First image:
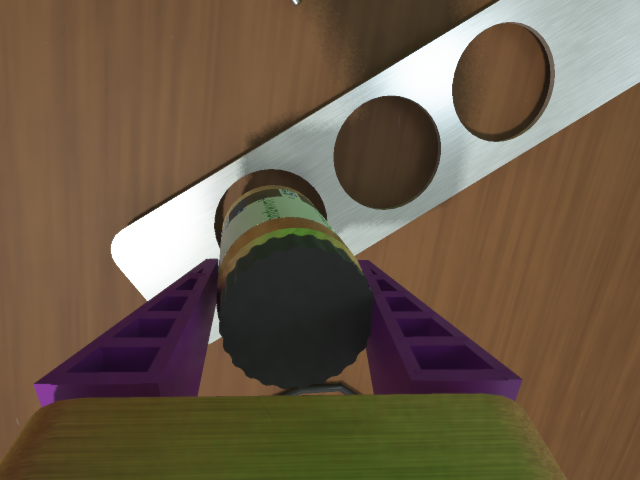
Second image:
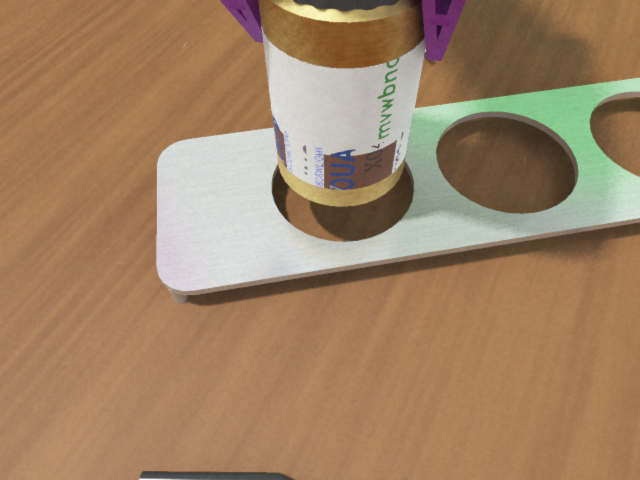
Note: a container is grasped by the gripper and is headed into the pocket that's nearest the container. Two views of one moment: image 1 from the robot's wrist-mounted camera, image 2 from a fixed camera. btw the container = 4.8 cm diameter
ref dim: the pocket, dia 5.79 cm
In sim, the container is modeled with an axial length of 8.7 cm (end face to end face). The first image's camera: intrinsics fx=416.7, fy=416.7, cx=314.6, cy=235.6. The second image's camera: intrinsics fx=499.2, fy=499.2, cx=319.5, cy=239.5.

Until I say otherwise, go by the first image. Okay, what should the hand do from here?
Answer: It's lined up and straight, so push it straight in.
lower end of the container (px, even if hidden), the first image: (272, 233)
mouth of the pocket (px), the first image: (272, 225)
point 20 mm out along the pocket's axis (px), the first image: (276, 237)
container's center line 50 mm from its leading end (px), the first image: (284, 272)
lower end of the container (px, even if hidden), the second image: (340, 160)
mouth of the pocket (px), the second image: (342, 182)
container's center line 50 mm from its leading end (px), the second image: (344, 45)
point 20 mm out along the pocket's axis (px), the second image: (343, 147)
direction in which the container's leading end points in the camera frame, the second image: [0.01, 0.56, 0.83]
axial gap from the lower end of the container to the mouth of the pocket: 12.9 mm
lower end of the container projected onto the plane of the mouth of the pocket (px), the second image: (340, 182)
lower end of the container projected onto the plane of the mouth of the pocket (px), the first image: (270, 226)
